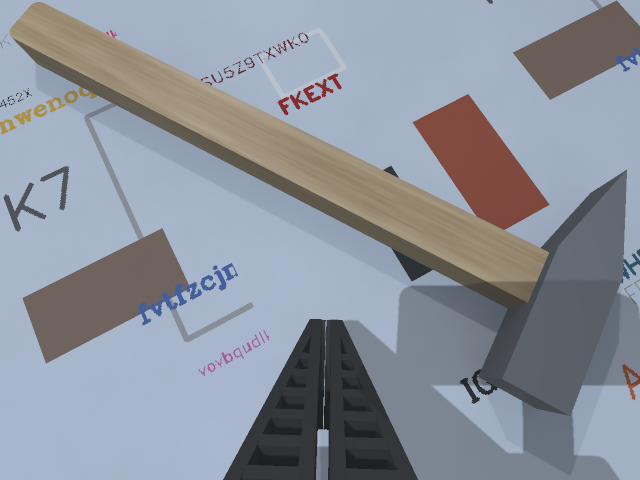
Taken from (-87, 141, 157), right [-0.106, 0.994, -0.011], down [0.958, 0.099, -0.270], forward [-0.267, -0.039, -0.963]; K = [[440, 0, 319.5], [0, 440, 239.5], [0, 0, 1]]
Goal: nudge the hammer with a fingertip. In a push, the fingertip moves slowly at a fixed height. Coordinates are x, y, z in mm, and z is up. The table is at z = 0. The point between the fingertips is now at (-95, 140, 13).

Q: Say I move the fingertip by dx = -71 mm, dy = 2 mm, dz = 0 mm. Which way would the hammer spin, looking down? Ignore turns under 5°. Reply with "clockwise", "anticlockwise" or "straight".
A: clockwise
